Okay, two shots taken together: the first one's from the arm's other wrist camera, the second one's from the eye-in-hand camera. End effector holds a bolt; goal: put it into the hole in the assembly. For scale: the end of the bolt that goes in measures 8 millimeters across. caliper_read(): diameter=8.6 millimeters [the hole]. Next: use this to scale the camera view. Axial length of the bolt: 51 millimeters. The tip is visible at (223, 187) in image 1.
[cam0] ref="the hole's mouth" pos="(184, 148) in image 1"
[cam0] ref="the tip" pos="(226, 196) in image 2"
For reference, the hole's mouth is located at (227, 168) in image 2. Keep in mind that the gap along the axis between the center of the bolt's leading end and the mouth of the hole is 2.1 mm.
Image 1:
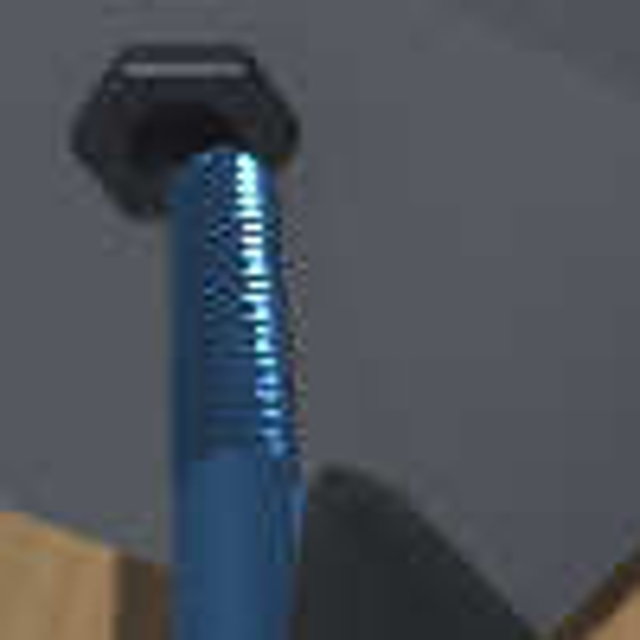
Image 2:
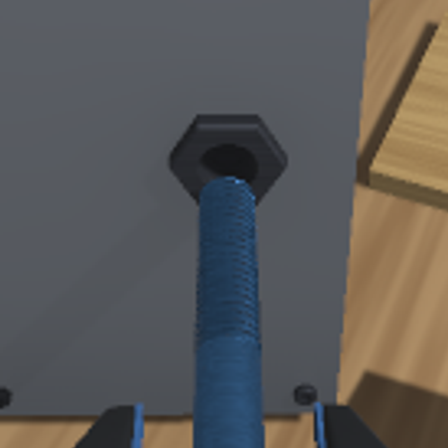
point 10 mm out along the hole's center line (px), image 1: (181, 248)
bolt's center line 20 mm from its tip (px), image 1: (233, 412)
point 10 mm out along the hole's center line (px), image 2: (228, 218)
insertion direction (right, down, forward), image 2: [-0.01, -0.48, 0.87]
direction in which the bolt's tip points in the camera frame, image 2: [-0.01, -0.52, 0.86]
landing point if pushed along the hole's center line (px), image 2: (226, 186)
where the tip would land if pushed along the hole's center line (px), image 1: (223, 167)
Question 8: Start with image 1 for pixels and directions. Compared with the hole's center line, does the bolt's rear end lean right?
yes
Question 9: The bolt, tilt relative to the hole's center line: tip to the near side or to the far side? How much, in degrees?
1° to the near side
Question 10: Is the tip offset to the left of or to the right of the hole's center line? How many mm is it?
2.8 mm right
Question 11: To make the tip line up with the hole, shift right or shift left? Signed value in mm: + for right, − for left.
-2.8
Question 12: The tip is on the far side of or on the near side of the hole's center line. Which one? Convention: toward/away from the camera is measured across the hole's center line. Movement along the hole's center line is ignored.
far side
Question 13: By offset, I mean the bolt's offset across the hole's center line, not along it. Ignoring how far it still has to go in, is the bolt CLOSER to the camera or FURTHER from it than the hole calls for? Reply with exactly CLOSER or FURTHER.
FURTHER
